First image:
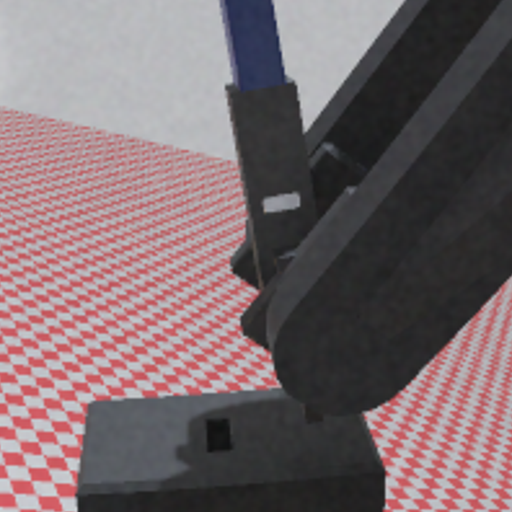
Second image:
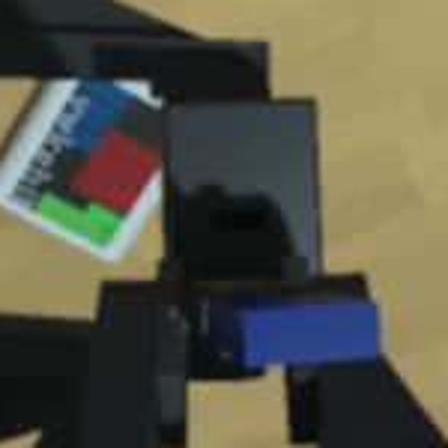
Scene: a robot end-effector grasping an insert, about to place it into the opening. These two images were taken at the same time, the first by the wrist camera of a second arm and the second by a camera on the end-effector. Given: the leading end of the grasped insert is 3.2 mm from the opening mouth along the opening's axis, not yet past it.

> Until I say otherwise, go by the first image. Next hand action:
Tilt the insert's tail end 7° right and 4° closer to the camera, pivoting on its leading end. Shift the insert 8.3 mm left and 2.1 mm farther from the camera. Then slide it straight in.
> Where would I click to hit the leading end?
(311,411)
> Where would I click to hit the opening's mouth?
(218,434)
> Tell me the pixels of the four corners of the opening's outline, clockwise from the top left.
(205,419), (228,417), (233,449), (208,451)
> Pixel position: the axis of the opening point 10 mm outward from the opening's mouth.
(212,334)
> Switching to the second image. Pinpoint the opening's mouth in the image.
(238,220)
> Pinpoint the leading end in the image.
(216,303)
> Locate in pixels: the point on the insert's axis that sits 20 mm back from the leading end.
(249,314)
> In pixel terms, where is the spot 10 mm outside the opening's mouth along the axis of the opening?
(247,229)
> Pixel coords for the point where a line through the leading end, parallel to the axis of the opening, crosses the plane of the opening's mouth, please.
(214,298)
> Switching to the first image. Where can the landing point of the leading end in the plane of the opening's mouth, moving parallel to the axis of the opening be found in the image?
(311,442)
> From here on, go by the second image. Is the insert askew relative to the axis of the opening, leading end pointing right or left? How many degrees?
4° left
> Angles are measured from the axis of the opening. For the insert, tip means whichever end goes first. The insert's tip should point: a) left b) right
b
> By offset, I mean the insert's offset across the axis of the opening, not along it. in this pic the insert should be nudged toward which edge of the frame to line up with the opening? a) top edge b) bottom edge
a
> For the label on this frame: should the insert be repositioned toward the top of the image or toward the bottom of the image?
Top
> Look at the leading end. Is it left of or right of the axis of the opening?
left
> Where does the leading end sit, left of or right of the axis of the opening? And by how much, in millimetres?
2.5 mm left
